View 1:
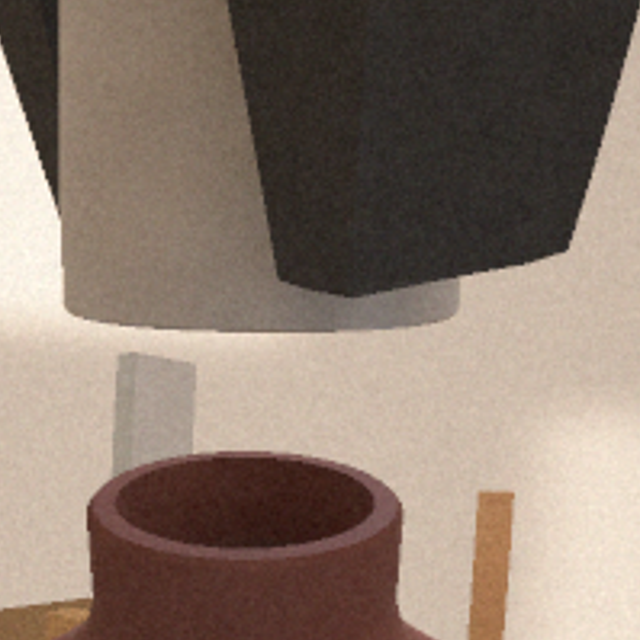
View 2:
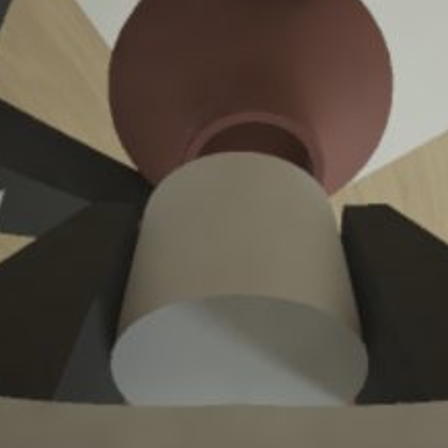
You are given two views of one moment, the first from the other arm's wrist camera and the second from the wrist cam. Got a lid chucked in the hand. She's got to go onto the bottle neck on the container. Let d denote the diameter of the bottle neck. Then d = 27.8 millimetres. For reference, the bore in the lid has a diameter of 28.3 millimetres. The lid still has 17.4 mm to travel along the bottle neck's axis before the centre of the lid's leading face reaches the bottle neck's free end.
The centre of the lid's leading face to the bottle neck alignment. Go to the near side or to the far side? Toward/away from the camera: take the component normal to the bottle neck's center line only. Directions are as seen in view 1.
far side
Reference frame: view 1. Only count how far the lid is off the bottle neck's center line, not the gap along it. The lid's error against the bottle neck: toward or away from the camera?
Toward
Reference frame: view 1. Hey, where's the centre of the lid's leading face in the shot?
(261, 302)
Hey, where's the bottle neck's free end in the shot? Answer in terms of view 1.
(244, 496)
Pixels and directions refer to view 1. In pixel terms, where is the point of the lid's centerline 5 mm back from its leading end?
(261, 240)
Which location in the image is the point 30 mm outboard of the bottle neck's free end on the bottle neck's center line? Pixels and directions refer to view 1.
(246, 145)
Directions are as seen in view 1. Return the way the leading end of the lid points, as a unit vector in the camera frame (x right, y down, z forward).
[-0.01, 0.93, 0.37]
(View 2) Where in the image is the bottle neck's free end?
(253, 175)
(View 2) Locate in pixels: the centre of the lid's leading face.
(239, 233)
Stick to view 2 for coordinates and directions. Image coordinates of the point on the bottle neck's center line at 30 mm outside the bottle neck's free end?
(258, 289)
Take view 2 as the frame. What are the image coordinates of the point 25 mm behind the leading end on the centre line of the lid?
(239, 356)
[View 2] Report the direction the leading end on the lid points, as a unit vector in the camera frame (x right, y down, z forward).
[-0.02, -0.42, 0.91]
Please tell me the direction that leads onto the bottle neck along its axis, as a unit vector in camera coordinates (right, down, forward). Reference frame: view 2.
[-0.02, -0.42, 0.91]
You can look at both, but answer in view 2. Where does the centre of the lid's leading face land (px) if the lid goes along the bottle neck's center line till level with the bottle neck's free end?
(239, 174)
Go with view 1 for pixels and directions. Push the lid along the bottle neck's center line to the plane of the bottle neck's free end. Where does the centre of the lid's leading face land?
(259, 505)
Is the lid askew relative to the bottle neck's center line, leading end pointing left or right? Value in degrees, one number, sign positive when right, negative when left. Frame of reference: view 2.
0.0
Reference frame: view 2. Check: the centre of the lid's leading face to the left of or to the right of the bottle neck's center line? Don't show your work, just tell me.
left
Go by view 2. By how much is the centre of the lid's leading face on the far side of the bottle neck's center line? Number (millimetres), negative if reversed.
0
